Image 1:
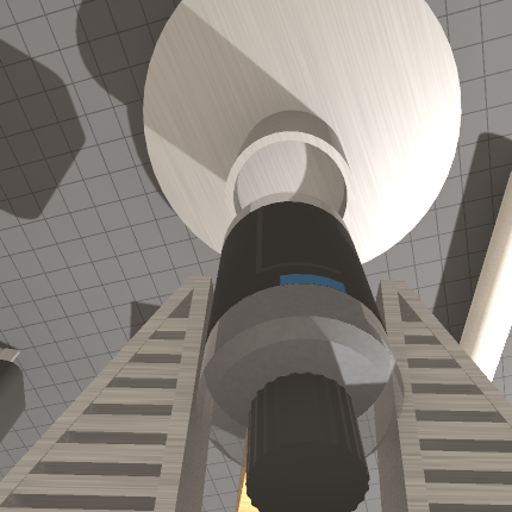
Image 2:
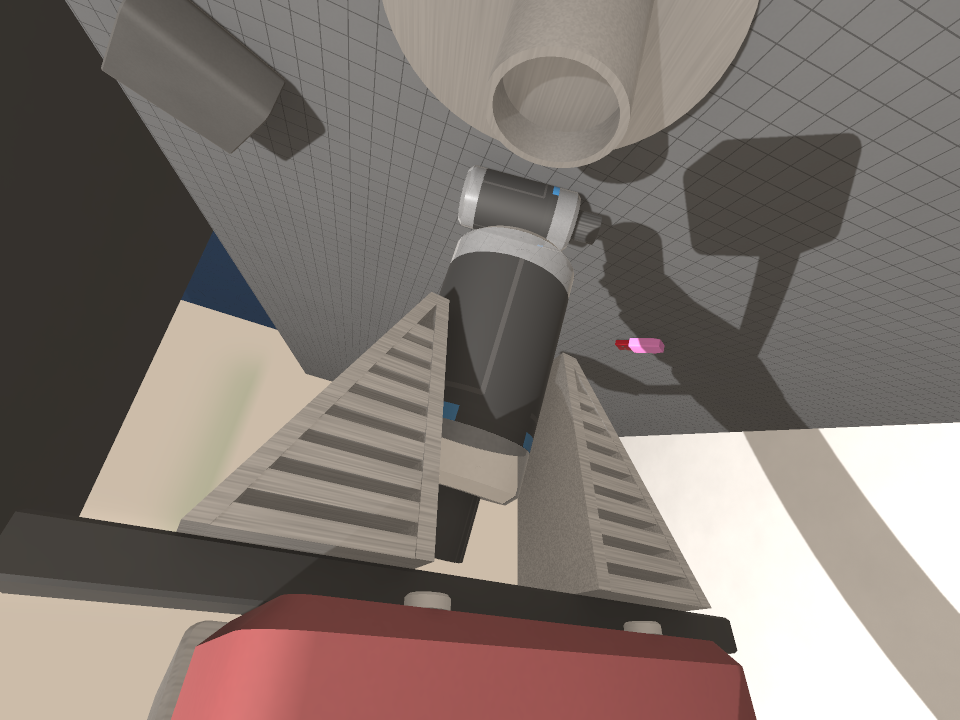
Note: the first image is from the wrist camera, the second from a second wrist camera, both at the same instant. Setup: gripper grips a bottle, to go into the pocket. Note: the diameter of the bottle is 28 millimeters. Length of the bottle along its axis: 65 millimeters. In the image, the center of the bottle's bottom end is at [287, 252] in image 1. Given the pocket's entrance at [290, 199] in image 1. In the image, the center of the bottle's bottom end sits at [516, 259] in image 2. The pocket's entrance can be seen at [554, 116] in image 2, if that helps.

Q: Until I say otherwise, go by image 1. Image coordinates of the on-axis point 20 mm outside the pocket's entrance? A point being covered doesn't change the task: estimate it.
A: [289, 221]
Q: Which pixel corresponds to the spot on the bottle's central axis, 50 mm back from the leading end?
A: [300, 399]
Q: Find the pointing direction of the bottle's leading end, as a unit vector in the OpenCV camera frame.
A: [-0.03, -0.51, 0.86]
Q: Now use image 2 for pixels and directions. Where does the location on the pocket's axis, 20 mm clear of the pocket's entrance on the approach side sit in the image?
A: [537, 181]
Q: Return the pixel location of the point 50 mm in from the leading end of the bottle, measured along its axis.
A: [451, 470]
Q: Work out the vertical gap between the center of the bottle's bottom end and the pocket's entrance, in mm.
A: 42 mm
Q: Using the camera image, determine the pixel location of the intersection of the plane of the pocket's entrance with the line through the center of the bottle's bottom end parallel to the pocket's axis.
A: [553, 117]
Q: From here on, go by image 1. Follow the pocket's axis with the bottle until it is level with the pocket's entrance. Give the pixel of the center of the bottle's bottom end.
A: [290, 198]
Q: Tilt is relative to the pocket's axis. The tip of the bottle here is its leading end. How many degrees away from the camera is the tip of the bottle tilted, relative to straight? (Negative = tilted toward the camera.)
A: -2°
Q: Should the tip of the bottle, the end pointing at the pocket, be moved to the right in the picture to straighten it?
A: Yes
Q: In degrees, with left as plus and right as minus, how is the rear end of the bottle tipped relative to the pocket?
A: -3°
